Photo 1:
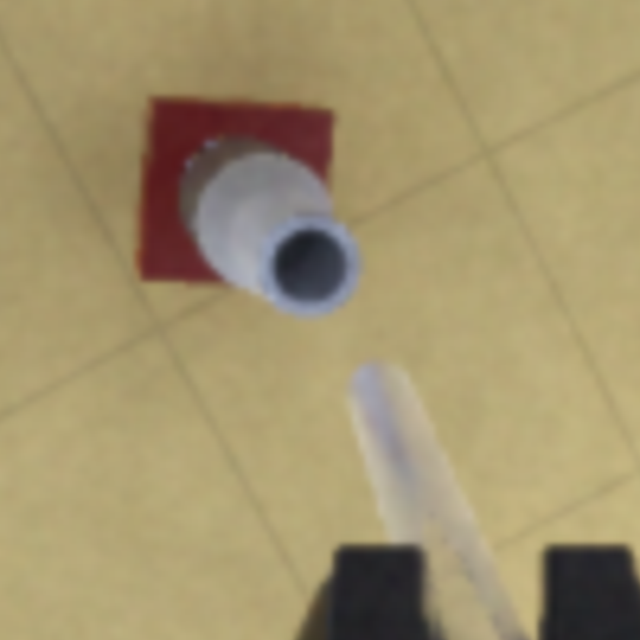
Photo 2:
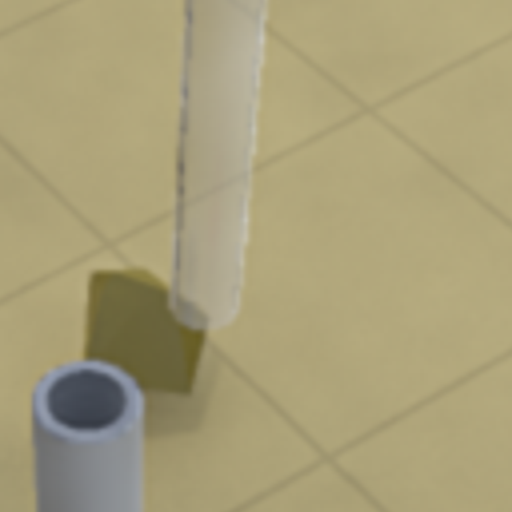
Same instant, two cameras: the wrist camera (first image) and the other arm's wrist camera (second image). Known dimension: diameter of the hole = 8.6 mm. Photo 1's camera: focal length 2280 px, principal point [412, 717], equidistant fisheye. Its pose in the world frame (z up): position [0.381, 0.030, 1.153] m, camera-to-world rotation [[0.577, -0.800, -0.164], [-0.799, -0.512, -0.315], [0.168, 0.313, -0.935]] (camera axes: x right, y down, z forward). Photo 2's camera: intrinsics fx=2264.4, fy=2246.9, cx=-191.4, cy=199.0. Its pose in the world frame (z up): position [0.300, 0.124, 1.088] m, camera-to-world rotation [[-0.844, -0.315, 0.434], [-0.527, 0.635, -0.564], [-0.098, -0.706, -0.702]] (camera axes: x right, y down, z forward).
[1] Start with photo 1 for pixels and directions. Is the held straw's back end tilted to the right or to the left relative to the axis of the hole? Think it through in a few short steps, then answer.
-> Leading end at [379, 393]
50 mm back along its center line: [418, 495]
If it were straight, that would be at [465, 492]
The difference has a component of 46.9 px to the left
At about 10.98 px/mm, that's 46.9 / 10.98 = 4.3 mm
Its back end leans asin(4.3 / 50) = 5° that way, so its leading end points to the right
So: left
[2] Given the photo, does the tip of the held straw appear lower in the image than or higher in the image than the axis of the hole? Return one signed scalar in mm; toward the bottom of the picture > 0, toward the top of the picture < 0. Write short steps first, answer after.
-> Leading end at [379, 393], hole at [309, 266]
Gap along the axis ≈ 5.5 mm
Pushed straight in, it lands at [372, 385]
Its miss has a component of 120.8 px toward the bottom of the picture
Scale that way ≈ 8.77 px/mm
Offset = 120.8 / 8.77 = 13.8 mm
So: 13.8
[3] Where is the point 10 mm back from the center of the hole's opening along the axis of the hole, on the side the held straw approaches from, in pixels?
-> [321, 277]
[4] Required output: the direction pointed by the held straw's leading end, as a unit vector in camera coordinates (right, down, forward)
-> [-0.08, -0.32, 0.94]
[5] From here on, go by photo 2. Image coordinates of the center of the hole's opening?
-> [86, 400]
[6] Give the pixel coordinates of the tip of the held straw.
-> [204, 303]
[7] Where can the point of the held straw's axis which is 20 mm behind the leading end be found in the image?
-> [212, 182]
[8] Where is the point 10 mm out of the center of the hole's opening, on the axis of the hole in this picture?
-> [85, 338]
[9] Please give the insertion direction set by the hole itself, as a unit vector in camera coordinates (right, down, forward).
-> [0.10, 0.71, 0.70]
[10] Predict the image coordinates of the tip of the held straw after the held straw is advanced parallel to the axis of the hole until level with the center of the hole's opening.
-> [203, 337]
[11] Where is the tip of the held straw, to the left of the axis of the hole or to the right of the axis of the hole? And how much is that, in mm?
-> 12.3 mm right
